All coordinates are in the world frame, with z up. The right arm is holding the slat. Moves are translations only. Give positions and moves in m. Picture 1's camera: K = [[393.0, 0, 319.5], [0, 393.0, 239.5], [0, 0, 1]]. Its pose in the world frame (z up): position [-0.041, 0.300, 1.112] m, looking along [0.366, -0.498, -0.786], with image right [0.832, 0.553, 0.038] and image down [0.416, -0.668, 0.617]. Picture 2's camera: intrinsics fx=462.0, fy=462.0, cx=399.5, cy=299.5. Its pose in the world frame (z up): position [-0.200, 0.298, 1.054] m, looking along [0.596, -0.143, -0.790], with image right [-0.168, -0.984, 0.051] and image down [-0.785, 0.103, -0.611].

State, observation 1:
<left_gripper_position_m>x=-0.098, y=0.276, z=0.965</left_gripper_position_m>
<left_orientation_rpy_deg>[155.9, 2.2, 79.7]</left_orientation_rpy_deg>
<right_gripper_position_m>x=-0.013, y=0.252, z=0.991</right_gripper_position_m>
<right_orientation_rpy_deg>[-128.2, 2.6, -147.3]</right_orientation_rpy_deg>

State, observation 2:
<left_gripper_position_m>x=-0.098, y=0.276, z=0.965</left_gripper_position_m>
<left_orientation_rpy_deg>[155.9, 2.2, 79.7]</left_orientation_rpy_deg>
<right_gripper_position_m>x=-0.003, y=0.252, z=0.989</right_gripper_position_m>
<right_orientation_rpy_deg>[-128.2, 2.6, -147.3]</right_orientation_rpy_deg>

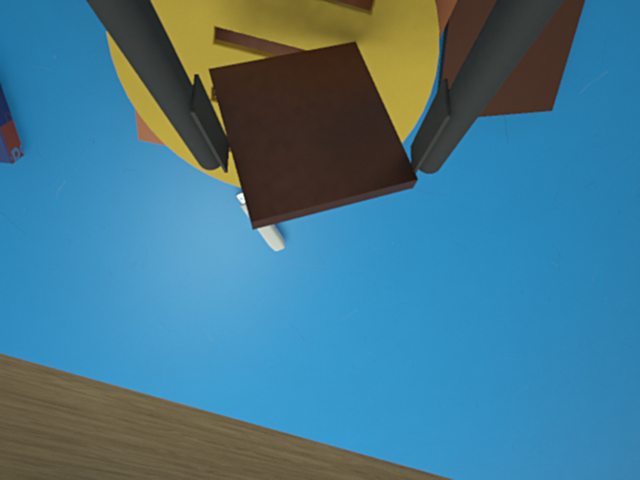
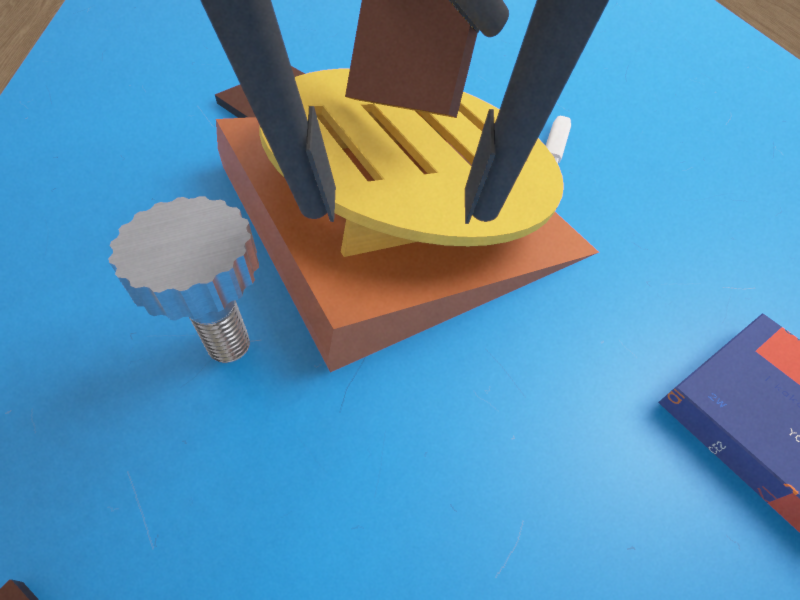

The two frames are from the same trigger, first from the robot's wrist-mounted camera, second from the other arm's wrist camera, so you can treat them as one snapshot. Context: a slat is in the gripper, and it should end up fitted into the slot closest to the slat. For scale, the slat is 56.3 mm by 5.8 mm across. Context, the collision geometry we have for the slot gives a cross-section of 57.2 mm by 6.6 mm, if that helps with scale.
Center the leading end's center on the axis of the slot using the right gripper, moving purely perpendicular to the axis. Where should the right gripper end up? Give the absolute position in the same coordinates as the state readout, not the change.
x=-0.002, y=0.249, z=0.988
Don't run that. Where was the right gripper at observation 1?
x=-0.013, y=0.252, z=0.991
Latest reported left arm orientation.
[155.9, 2.2, 79.7]
